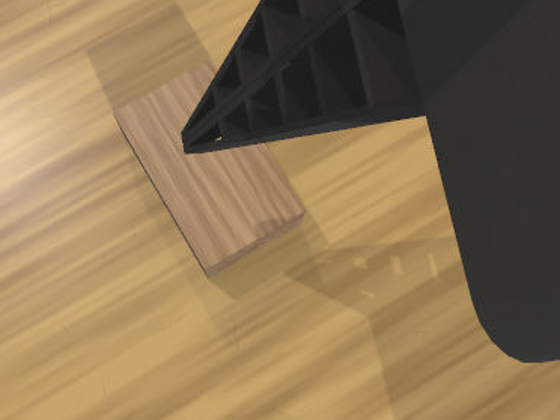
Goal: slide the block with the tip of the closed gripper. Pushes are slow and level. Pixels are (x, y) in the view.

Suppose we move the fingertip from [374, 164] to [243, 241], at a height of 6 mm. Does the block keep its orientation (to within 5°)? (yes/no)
no
